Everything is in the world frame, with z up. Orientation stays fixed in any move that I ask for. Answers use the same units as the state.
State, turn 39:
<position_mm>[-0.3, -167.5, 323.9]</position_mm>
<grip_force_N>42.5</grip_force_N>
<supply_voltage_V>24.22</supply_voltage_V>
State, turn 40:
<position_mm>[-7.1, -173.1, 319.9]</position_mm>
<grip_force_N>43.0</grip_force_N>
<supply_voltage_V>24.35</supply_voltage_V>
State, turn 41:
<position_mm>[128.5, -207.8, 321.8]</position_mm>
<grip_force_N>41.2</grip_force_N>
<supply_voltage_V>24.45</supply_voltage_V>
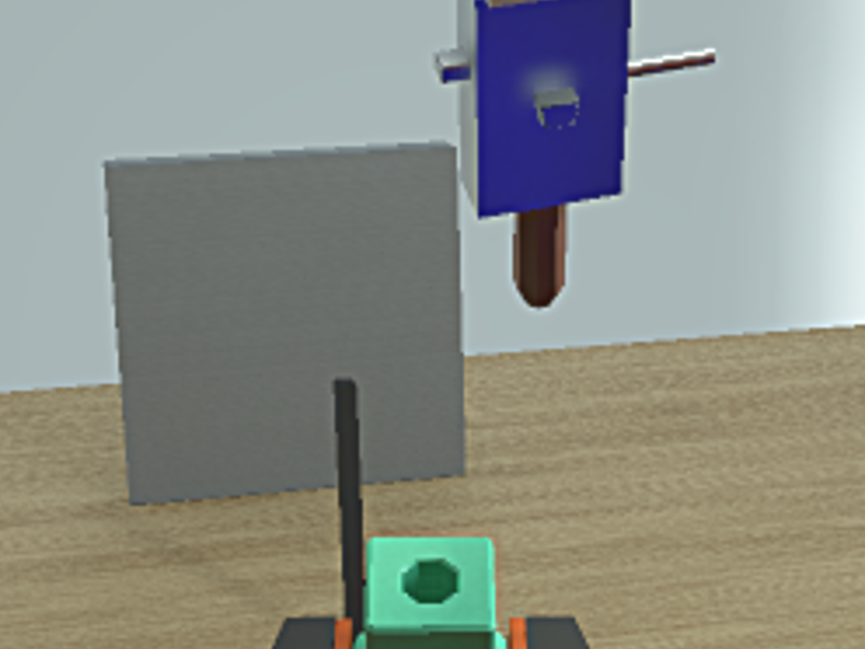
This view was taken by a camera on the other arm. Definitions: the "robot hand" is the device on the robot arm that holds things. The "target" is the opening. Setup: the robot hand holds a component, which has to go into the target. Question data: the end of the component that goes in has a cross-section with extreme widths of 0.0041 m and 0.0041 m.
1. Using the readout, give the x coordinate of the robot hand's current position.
128.5
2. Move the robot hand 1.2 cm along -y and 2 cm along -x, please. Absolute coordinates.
[108.5, -219.8, 321.8]
